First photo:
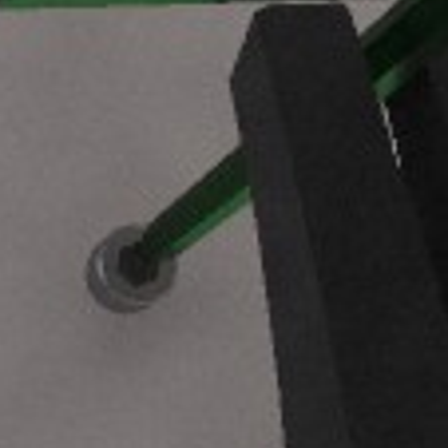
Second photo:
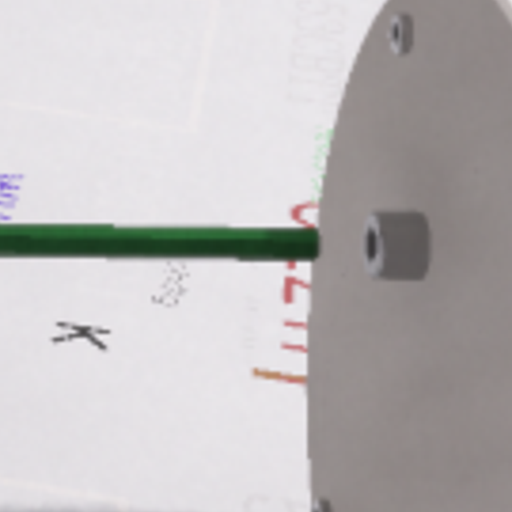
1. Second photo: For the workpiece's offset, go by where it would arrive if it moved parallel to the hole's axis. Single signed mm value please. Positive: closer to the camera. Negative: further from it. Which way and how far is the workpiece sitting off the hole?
-1.1
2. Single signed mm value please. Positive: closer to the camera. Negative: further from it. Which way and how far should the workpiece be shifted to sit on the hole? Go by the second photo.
1.1
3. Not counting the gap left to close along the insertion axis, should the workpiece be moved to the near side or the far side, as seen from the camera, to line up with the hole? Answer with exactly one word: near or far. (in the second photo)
near
